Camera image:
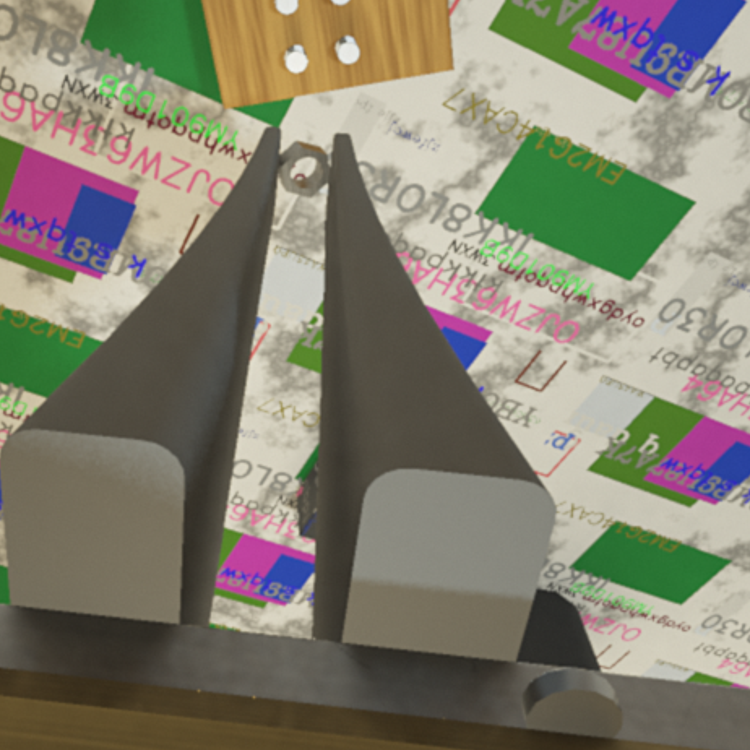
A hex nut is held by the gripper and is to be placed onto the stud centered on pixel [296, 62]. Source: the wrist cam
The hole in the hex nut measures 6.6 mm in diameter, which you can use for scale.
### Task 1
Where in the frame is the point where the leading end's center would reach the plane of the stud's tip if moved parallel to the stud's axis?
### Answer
[294, 95]
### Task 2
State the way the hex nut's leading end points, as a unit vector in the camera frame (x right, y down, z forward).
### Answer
[-0.23, -0.42, 0.88]
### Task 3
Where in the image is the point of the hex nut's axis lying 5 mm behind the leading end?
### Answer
[306, 173]
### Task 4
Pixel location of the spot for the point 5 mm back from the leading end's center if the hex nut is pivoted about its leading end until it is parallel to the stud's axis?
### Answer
[300, 172]
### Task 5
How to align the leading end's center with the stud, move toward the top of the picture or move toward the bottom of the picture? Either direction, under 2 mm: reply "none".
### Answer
up
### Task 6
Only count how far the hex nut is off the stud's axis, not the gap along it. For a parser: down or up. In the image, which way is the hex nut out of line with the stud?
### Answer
down
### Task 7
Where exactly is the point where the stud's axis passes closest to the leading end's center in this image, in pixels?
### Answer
[302, 121]
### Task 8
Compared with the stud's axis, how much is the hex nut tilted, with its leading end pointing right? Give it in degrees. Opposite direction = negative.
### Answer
-14
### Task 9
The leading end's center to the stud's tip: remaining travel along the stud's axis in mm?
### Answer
Can't tell exactly from nearly end-on: about 47 to 70 mm. A look from the side would settle it.
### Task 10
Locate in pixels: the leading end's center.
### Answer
[300, 164]
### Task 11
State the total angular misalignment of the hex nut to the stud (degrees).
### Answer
14°
